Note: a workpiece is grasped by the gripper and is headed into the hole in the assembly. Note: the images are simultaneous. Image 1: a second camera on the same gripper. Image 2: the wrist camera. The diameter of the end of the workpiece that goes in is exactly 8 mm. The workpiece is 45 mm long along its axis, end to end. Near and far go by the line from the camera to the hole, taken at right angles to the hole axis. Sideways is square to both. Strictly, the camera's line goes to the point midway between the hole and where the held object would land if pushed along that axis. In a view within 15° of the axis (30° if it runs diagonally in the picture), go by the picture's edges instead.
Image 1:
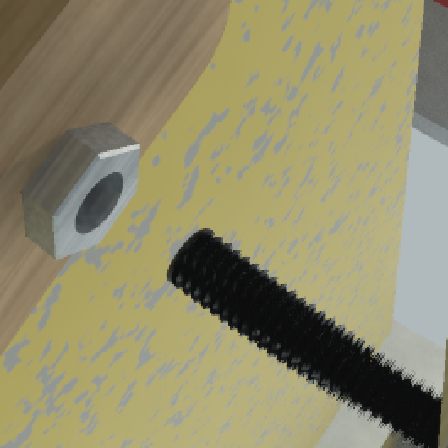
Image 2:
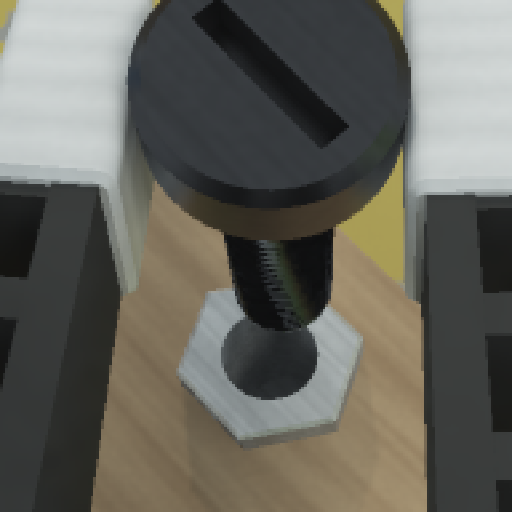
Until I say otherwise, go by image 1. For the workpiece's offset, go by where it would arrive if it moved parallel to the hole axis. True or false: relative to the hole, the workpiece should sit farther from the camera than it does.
False
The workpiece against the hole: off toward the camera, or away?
away
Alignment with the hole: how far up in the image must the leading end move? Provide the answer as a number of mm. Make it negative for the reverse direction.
-1.1
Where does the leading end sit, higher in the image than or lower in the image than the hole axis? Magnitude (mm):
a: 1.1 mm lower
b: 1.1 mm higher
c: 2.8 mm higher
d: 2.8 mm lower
b
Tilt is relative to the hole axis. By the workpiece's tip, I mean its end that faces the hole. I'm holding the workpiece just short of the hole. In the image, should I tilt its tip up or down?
Down
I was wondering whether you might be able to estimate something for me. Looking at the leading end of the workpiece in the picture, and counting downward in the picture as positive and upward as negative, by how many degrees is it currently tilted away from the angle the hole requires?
-3°
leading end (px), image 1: [187, 254]
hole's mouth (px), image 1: [99, 203]
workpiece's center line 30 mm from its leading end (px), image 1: [411, 410]
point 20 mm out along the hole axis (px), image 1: [243, 304]
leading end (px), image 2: [282, 288]
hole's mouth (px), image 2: [269, 355]
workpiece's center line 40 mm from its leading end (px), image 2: [270, 109]
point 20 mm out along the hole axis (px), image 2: [251, 293]
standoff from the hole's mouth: 10.7 mm
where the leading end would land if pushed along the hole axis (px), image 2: [289, 321]
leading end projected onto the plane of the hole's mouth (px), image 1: [115, 202]
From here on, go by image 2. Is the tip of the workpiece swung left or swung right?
It's swung left.
